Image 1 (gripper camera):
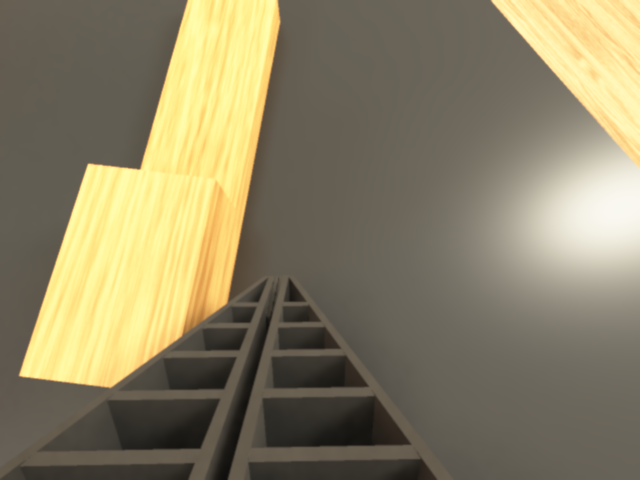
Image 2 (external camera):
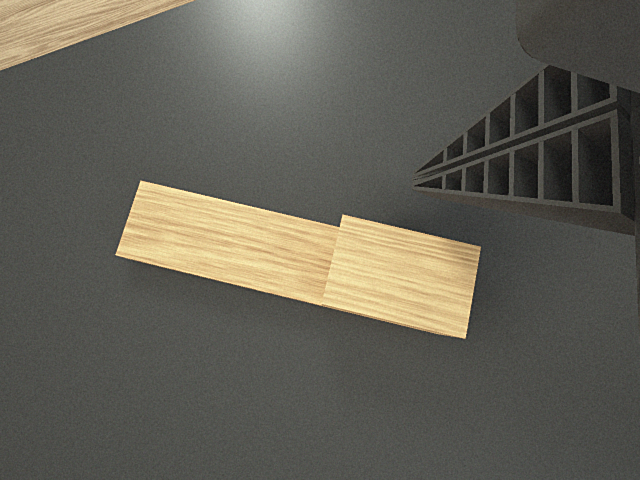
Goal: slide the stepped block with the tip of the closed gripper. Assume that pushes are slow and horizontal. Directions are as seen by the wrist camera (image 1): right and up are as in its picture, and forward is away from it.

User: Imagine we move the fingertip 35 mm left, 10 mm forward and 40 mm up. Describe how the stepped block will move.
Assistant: It slides along with almost no turn.
